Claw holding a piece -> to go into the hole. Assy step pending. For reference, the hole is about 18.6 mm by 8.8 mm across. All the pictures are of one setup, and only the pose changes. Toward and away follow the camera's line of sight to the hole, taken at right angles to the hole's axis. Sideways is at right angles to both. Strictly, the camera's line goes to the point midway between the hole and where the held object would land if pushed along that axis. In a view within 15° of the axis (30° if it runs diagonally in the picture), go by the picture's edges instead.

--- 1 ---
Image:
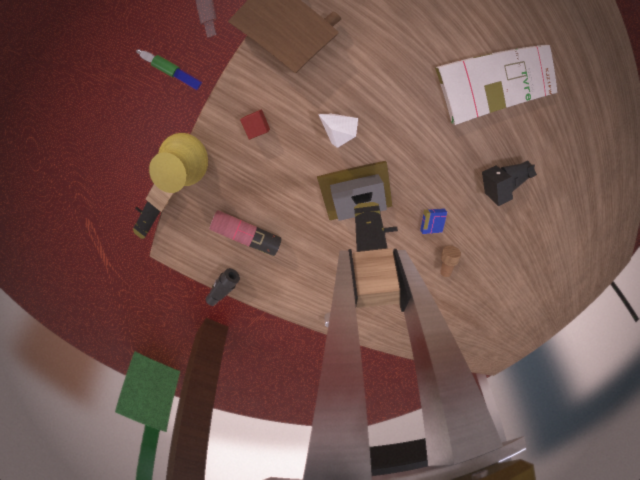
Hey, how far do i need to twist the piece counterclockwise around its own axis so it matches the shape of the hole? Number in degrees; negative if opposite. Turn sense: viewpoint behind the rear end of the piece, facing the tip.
2

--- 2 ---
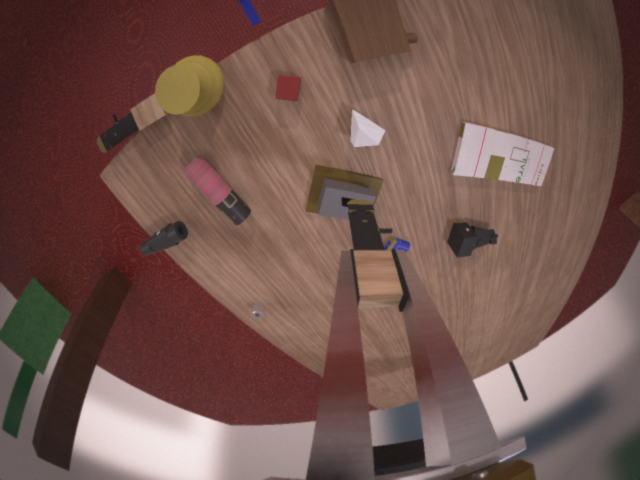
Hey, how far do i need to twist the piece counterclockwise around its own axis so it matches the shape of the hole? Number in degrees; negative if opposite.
-13

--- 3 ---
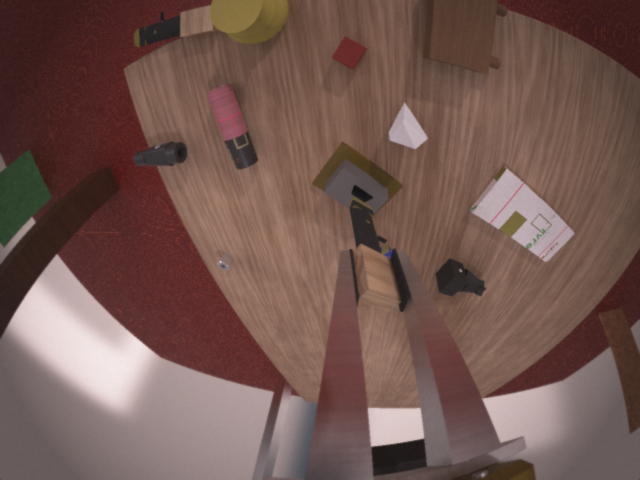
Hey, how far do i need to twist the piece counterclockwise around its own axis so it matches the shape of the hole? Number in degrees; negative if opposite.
-1

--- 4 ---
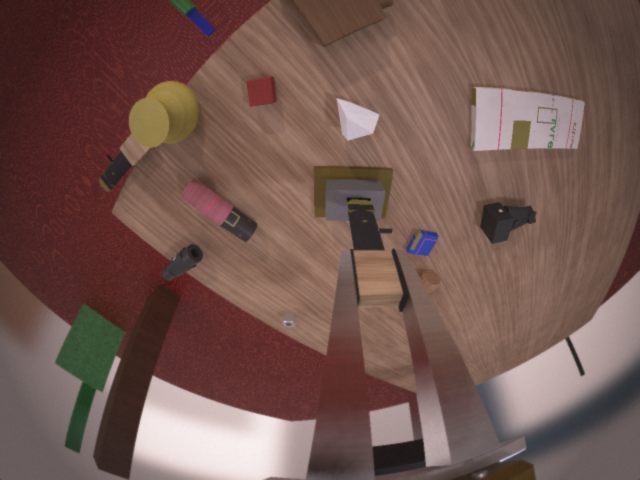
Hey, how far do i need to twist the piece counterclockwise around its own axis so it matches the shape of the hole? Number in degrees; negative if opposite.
0

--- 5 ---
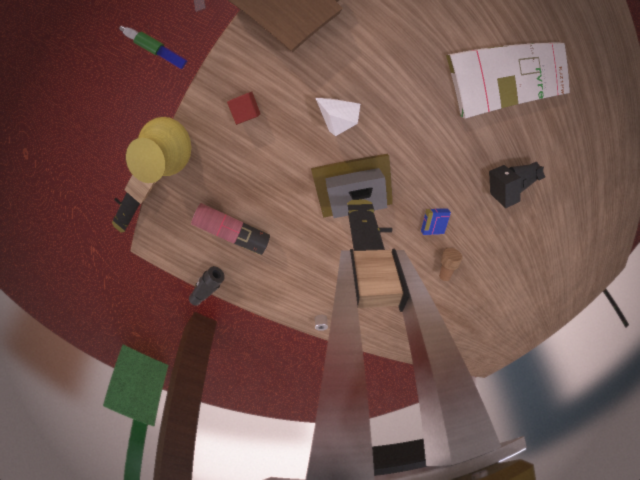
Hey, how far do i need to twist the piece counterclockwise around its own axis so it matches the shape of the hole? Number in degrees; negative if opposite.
9

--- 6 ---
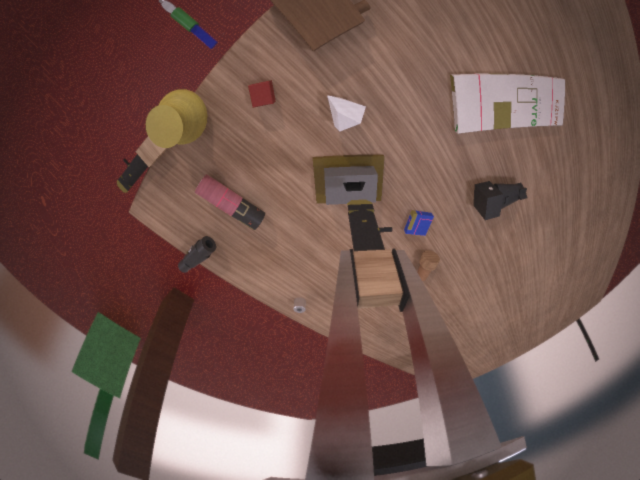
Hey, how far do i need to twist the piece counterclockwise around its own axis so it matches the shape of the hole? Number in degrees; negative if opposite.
0

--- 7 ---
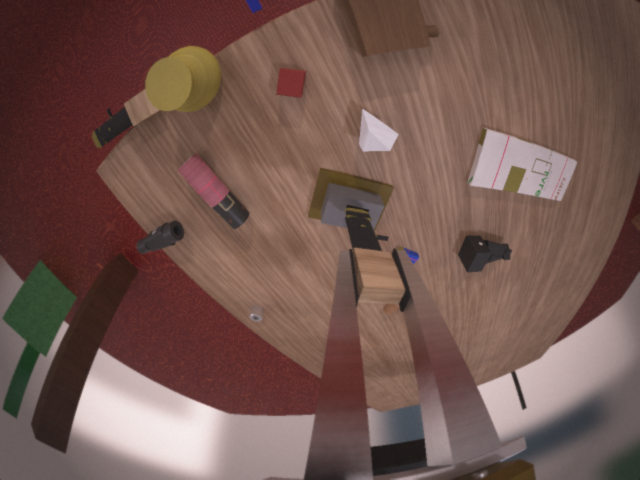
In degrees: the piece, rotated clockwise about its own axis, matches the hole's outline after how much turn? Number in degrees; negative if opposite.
3

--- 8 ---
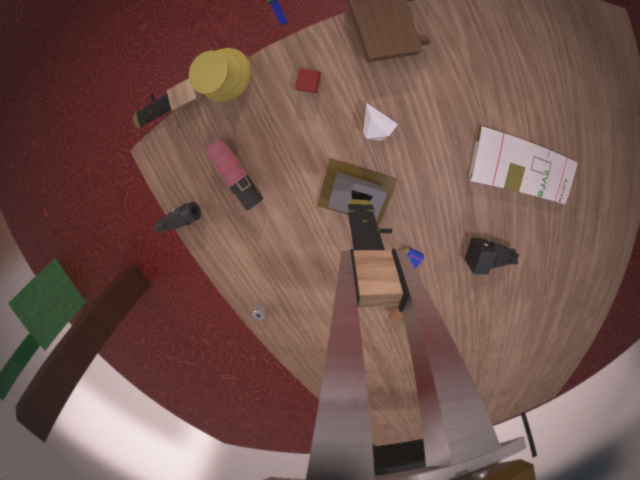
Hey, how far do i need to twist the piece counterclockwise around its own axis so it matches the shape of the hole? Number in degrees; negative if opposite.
-14
